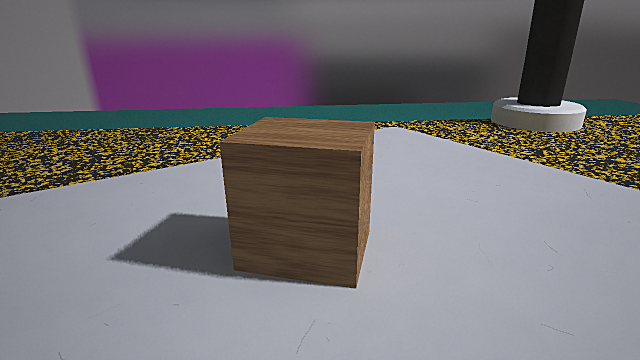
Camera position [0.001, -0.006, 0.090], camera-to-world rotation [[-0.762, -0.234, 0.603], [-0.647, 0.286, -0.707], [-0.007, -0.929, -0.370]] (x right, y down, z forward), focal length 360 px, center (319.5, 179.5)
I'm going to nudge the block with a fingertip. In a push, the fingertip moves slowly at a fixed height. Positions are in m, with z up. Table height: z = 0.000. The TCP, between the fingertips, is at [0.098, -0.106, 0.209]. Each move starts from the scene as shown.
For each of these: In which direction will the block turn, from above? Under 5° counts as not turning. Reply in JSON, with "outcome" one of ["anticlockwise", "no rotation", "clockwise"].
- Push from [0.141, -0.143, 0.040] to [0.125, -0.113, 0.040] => {"outcome": "anticlockwise"}
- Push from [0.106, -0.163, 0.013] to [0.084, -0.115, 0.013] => {"outcome": "clockwise"}
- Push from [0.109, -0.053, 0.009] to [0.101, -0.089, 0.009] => {"outcome": "clockwise"}
